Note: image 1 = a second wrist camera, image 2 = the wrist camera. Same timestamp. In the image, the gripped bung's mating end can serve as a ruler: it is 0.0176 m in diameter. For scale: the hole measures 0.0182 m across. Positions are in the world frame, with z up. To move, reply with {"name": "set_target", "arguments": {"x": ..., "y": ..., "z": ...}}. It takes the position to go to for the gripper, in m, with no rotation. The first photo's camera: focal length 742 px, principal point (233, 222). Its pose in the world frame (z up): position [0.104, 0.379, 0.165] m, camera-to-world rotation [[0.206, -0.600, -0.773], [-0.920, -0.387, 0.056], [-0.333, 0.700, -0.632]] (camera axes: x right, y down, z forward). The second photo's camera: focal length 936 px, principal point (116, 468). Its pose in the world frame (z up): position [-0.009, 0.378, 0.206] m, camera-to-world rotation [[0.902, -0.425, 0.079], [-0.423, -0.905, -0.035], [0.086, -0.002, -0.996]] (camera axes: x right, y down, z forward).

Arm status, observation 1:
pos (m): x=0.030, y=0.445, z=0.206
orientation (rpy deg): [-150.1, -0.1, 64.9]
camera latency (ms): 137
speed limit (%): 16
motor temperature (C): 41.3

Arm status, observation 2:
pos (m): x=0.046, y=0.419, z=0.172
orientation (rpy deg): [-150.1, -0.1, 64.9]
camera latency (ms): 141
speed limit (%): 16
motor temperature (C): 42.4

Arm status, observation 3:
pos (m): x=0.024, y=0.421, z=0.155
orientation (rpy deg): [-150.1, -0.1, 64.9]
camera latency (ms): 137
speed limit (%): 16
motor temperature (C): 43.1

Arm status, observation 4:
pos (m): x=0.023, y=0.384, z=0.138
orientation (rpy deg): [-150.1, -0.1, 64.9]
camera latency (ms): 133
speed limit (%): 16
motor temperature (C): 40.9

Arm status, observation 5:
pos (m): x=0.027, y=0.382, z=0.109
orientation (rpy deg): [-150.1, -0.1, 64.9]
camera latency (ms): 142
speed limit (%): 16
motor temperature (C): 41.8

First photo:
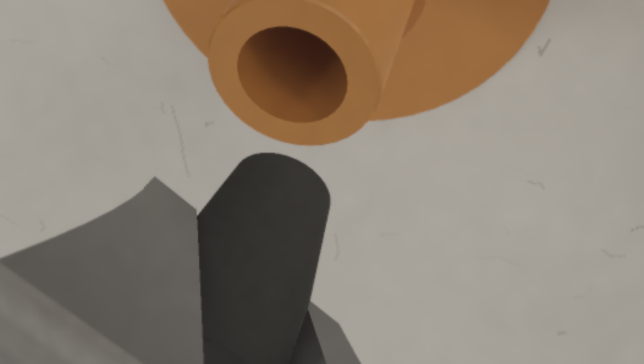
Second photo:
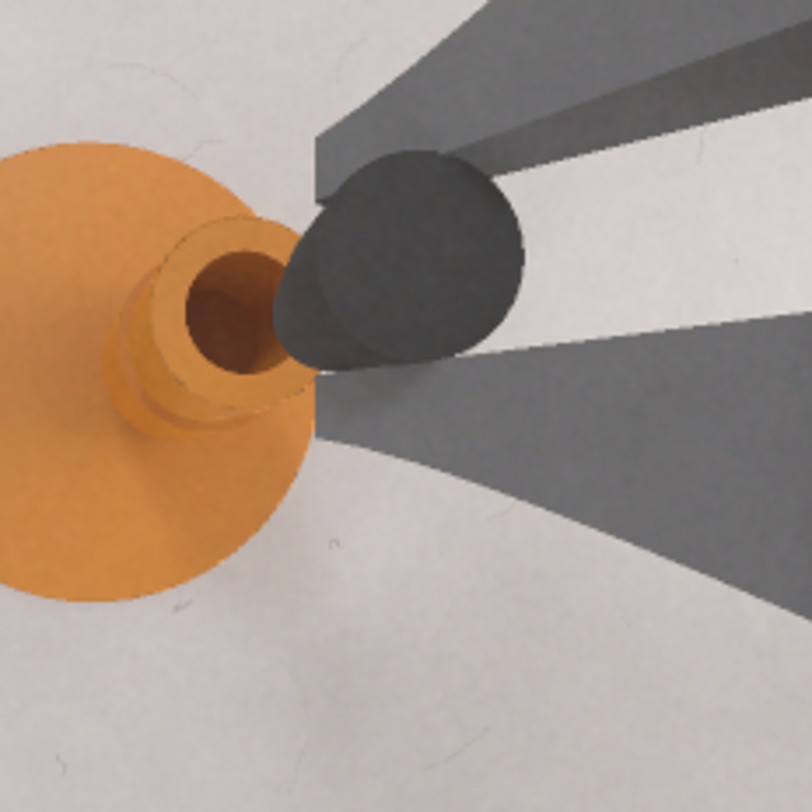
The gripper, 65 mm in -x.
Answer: {"name": "set_target", "arguments": {"x": -0.038, "y": 0.382, "z": 0.109}}
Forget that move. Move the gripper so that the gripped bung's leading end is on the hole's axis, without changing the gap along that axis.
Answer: {"name": "set_target", "arguments": {"x": 0.025, "y": 0.388, "z": 0.109}}
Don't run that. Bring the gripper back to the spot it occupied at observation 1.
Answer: {"name": "set_target", "arguments": {"x": 0.030, "y": 0.445, "z": 0.206}}
